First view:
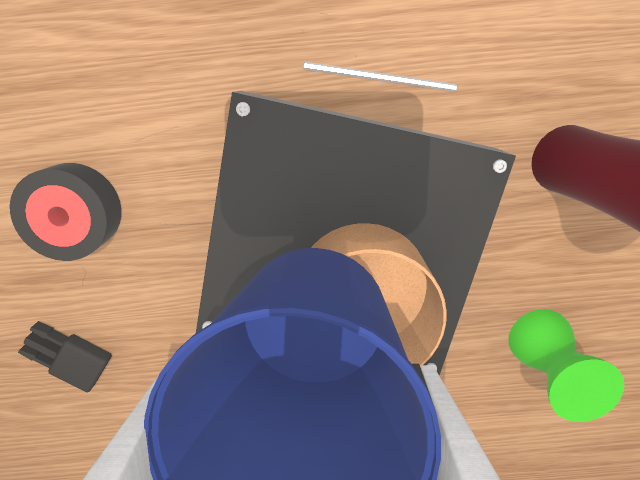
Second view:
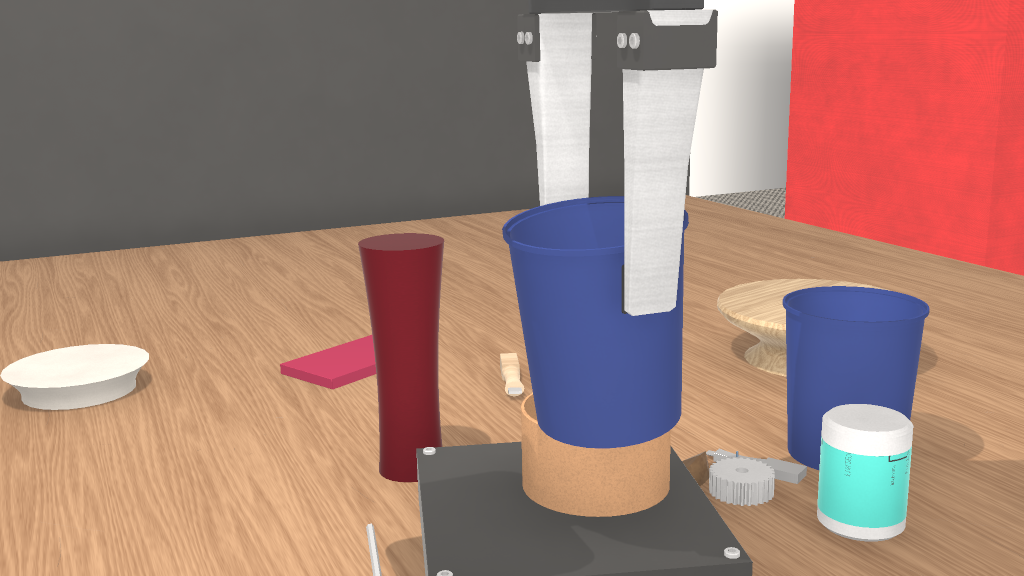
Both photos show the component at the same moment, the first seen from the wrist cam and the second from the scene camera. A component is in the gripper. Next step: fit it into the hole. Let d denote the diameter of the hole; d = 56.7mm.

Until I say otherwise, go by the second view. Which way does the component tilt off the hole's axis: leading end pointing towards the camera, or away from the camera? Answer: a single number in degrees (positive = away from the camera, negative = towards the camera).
6
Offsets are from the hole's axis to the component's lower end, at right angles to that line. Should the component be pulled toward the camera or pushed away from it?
pushed
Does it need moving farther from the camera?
Yes.
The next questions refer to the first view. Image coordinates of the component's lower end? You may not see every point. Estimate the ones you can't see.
(314, 318)
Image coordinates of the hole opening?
(370, 321)
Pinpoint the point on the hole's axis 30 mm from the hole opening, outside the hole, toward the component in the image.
(379, 366)
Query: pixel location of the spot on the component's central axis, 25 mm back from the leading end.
(308, 347)
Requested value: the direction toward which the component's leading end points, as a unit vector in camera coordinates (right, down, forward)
[0.06, -0.22, 0.97]
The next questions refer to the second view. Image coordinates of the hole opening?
(595, 405)
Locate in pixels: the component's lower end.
(608, 413)
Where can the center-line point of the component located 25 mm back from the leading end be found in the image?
(604, 352)
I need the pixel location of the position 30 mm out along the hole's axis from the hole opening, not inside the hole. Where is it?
(595, 332)
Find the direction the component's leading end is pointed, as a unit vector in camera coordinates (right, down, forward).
[0.10, 0.94, 0.33]
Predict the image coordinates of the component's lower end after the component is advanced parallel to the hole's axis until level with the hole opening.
(608, 425)
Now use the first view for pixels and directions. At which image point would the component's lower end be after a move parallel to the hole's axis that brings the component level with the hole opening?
(314, 312)
